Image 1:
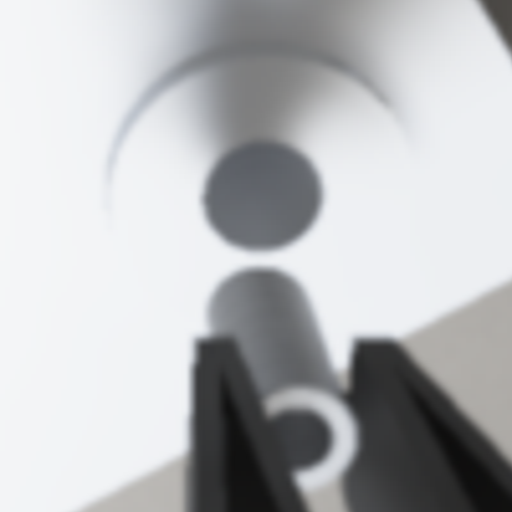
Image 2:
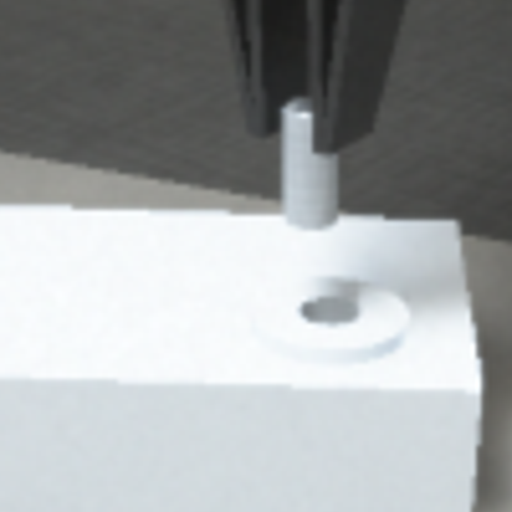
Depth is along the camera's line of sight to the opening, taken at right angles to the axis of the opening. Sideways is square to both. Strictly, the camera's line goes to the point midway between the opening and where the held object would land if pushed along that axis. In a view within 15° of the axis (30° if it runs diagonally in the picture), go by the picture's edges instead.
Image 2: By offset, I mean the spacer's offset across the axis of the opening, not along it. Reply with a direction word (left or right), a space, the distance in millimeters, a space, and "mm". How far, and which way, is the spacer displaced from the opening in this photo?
left 3.1 mm
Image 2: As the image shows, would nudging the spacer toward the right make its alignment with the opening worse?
No
